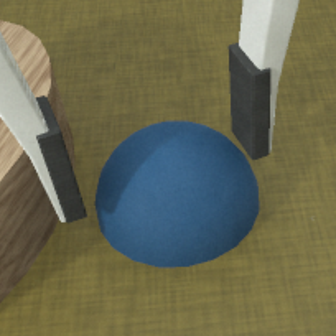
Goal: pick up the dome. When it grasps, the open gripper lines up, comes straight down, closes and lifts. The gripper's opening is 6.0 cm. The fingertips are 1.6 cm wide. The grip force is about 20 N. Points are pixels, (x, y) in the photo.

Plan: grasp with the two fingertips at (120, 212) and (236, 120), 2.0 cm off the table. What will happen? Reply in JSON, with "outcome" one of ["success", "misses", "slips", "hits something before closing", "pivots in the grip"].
{"outcome": "slips"}
